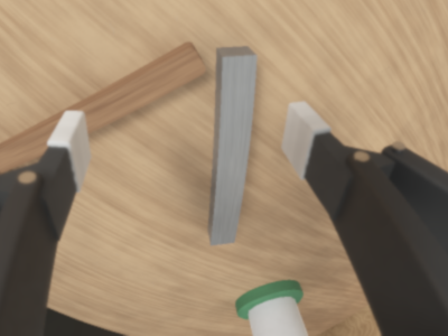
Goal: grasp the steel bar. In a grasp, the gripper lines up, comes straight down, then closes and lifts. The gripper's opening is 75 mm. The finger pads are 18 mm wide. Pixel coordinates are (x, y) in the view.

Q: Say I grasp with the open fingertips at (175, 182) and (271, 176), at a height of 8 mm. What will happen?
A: It's held firmly, and lifts cleanly.
